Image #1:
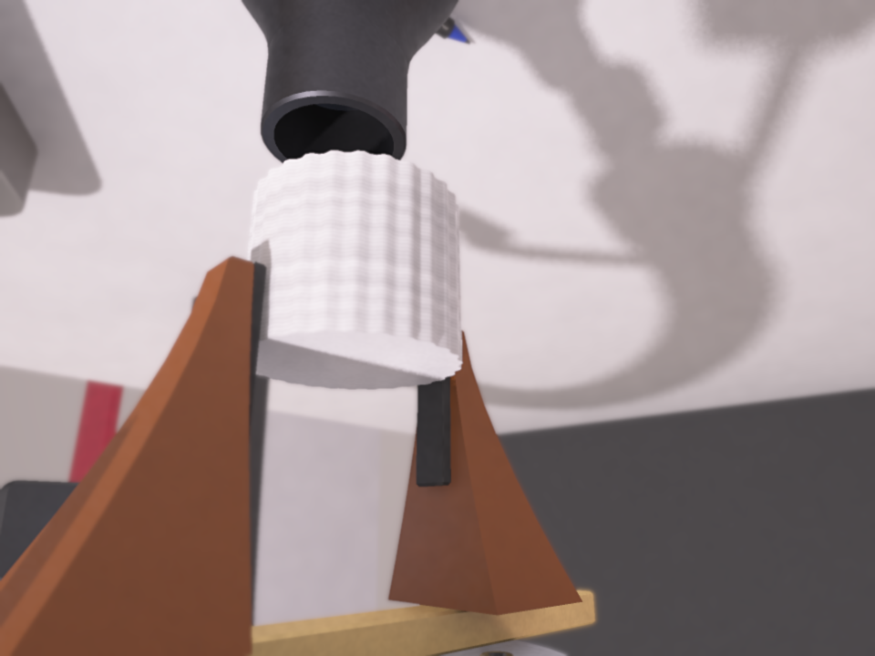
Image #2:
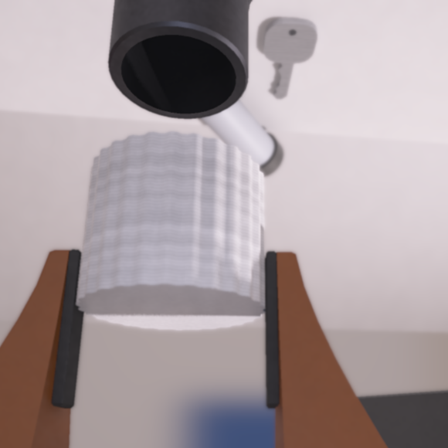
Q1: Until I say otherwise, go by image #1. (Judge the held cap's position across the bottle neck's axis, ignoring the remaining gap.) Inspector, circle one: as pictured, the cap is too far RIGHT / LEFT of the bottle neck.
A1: Right

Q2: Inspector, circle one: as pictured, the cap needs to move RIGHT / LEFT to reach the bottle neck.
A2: Left

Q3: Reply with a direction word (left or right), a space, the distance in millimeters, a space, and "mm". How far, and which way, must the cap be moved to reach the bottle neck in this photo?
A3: left 5 mm

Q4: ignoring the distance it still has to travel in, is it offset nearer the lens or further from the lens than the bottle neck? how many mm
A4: nearer the lens, 7 mm
